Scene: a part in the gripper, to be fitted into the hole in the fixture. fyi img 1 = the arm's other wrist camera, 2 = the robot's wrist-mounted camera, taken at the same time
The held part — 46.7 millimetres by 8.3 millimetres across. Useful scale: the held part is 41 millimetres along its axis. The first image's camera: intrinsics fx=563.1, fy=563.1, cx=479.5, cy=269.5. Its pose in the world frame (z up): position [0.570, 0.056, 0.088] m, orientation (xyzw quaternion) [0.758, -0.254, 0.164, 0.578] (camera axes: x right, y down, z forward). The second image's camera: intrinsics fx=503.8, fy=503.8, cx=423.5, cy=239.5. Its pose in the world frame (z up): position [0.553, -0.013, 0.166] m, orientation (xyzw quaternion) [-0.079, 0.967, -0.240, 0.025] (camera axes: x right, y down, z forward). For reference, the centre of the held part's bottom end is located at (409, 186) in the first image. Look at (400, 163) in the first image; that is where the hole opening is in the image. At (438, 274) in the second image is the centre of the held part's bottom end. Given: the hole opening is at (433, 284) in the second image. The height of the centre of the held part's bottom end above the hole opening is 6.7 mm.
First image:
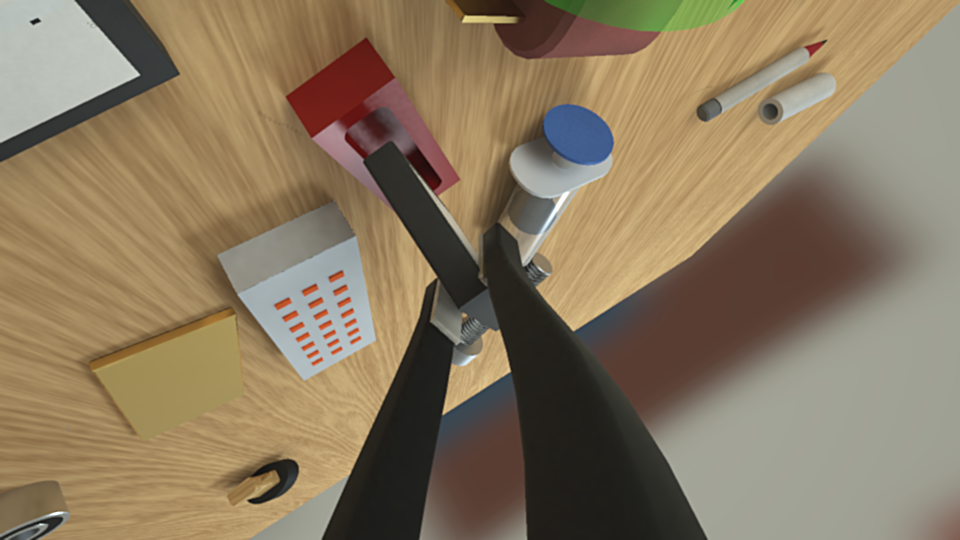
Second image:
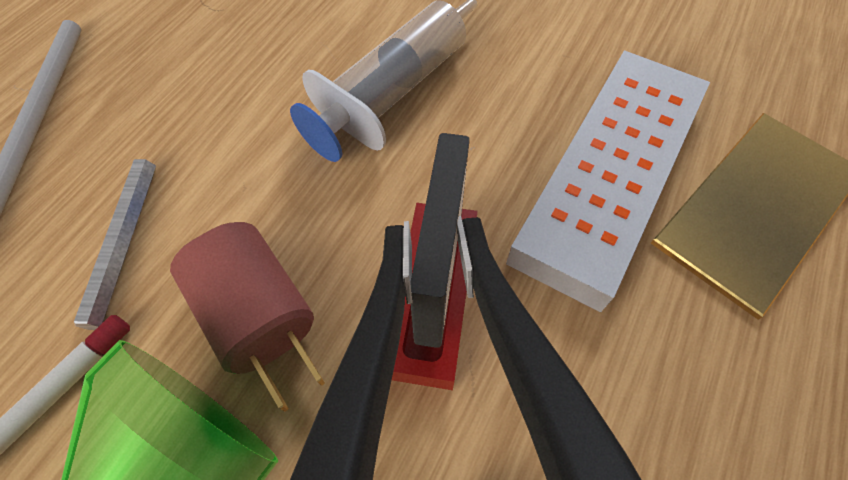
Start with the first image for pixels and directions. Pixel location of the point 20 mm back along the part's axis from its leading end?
(449, 246)
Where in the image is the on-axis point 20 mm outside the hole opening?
(440, 221)
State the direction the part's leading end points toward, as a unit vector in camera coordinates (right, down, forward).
[-0.54, -0.79, 0.28]
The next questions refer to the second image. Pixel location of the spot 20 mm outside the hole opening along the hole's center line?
(434, 257)
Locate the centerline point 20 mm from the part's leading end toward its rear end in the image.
(440, 245)
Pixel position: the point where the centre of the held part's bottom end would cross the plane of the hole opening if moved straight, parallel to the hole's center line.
(438, 283)
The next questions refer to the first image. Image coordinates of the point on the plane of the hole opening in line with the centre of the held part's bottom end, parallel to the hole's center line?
(396, 167)
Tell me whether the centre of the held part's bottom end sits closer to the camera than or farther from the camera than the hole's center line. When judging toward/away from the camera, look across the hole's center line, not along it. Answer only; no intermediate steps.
farther
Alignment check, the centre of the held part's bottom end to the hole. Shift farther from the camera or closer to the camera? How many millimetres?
0.7 mm closer
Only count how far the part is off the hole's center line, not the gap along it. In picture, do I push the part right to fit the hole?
Yes
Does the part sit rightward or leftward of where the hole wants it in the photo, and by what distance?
Leftward, 1.5 mm
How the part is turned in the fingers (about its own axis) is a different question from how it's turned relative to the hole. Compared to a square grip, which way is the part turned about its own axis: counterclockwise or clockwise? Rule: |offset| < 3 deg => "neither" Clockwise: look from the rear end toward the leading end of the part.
clockwise
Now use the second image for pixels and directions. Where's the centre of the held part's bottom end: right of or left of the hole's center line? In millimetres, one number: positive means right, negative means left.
1.6
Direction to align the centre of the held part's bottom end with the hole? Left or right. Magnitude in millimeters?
1.6 mm left
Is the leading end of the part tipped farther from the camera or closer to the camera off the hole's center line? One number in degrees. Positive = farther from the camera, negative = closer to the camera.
0.0
